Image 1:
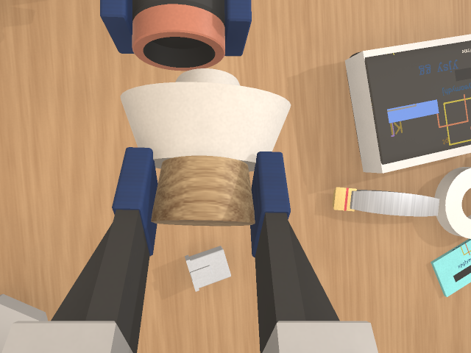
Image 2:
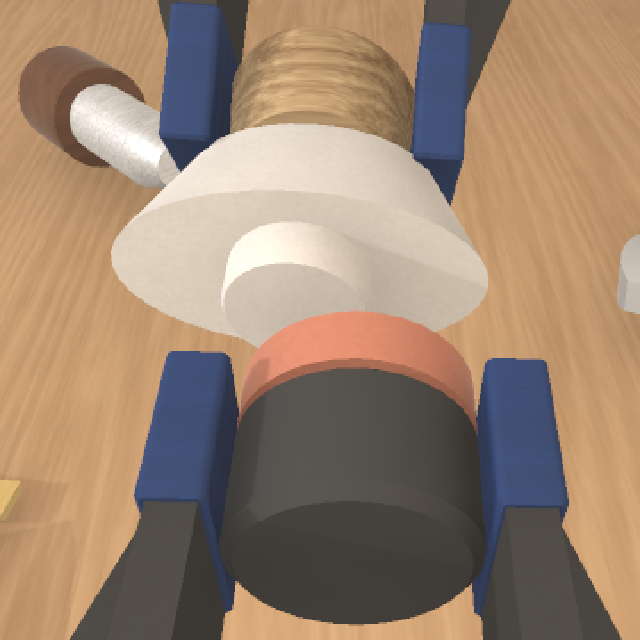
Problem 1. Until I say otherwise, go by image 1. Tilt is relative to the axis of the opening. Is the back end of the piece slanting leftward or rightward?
It slants leftward.

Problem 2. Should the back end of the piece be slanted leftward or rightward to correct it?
It should be slanted rightward.

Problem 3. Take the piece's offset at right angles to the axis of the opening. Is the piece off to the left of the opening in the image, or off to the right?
It's off to the right.

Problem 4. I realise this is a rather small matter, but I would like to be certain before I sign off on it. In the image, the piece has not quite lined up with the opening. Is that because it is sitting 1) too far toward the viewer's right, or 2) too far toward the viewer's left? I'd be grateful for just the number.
1

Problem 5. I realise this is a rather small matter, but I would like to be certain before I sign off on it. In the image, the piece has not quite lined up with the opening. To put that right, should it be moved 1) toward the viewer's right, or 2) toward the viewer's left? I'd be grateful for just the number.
2

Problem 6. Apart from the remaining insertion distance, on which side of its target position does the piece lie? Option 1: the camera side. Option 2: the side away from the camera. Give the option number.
1

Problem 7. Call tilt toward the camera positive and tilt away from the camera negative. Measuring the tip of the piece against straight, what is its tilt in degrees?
-5.0°
